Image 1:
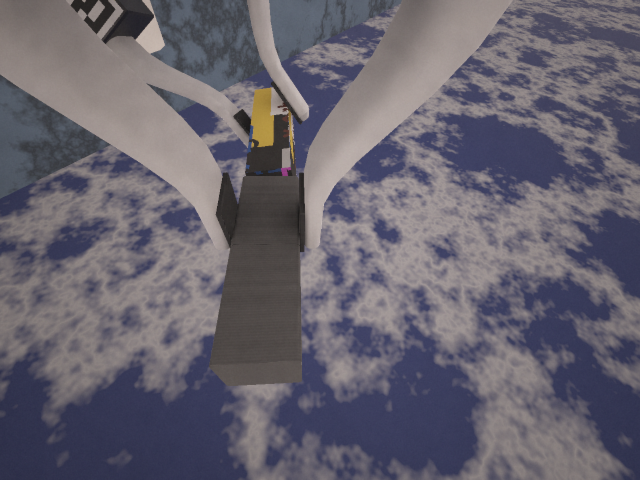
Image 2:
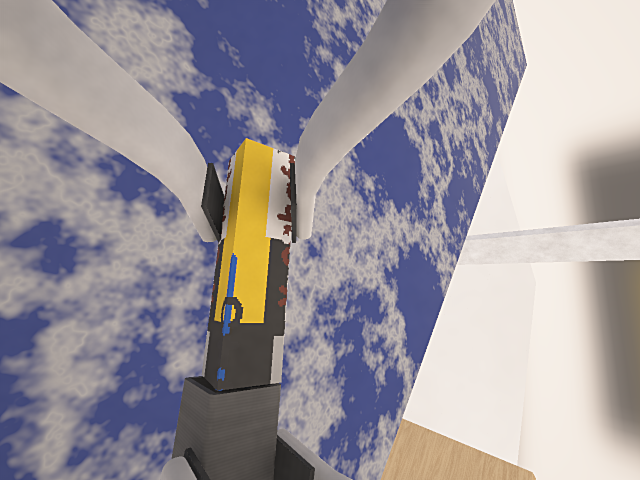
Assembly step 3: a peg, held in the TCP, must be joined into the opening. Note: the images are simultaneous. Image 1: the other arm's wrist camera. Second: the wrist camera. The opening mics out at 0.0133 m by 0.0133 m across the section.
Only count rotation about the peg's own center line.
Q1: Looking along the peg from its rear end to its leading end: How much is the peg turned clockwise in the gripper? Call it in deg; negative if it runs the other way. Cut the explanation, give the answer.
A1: -28
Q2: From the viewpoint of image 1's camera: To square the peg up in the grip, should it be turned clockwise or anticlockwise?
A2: Anticlockwise
